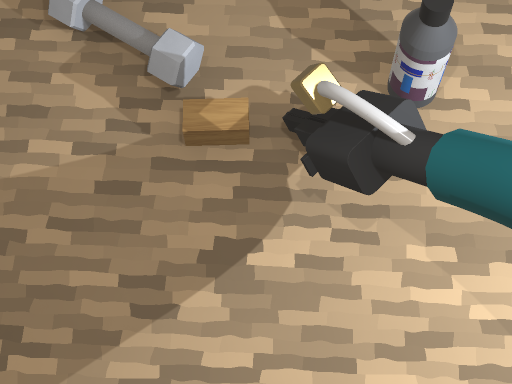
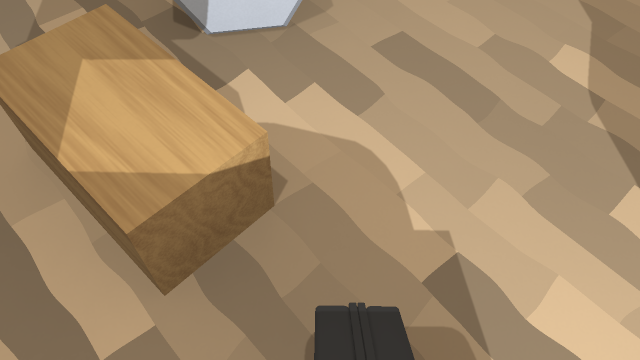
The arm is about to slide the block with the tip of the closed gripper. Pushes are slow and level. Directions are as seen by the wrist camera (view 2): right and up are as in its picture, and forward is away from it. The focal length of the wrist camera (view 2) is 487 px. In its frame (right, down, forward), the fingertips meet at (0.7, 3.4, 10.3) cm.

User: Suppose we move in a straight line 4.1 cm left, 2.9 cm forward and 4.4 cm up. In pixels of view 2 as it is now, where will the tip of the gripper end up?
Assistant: (196, 145)

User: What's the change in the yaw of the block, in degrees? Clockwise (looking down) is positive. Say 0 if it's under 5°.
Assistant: -16

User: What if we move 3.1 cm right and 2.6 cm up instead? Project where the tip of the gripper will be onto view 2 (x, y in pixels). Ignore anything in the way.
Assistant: (499, 218)

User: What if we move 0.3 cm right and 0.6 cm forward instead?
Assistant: (366, 332)

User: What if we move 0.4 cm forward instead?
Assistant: (353, 335)
